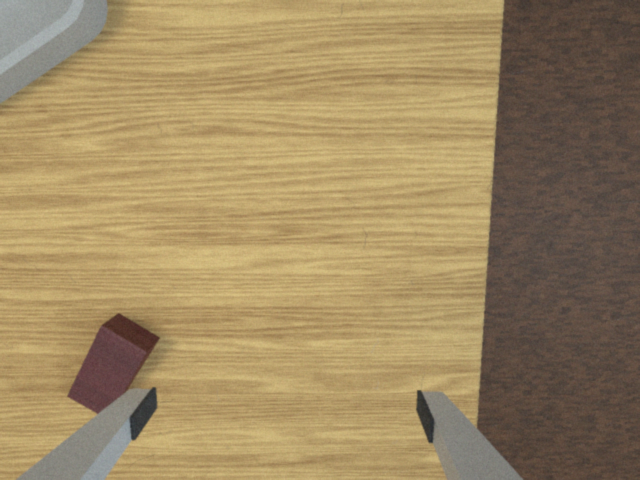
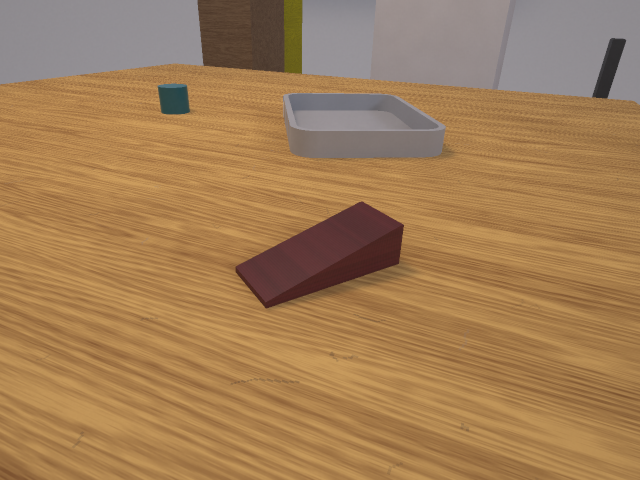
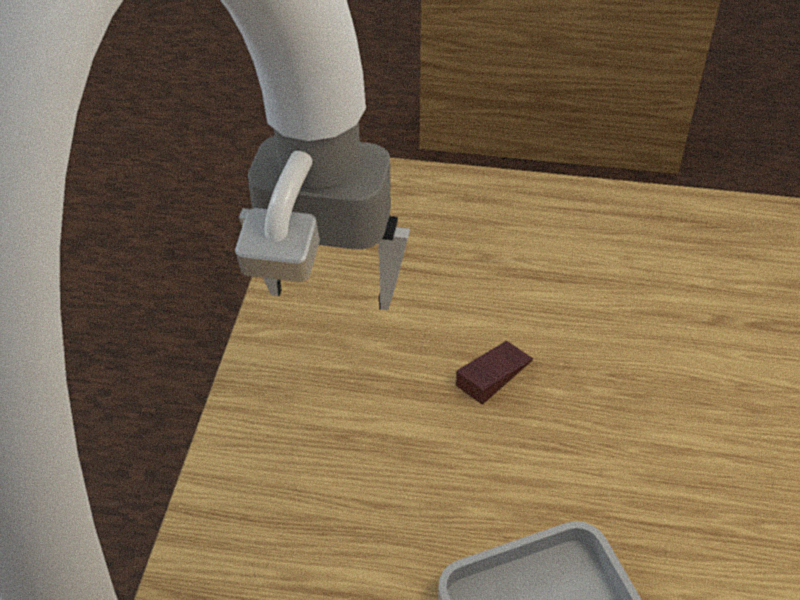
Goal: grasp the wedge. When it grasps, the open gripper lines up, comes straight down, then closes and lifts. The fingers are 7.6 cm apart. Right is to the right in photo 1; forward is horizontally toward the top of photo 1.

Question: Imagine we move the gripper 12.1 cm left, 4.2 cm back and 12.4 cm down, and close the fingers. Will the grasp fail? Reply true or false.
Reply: false
